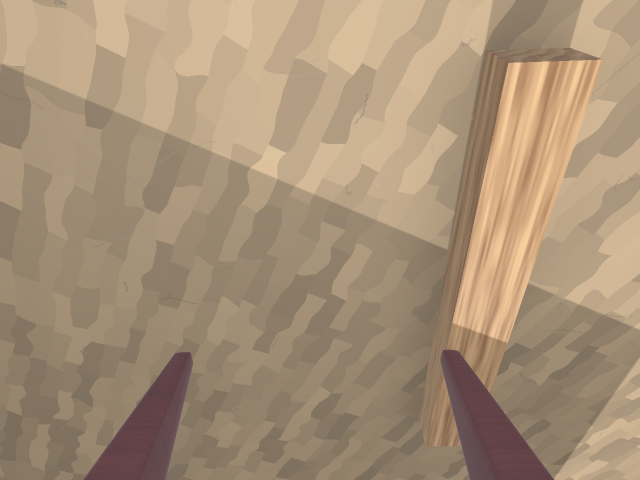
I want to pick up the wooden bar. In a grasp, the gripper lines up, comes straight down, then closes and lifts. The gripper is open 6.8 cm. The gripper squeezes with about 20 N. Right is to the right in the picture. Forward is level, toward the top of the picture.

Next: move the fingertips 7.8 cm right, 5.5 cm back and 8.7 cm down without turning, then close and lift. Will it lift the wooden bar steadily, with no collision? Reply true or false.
true

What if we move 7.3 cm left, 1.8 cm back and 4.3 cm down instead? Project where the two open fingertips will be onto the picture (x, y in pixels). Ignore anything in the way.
(36, 298) and (214, 297)
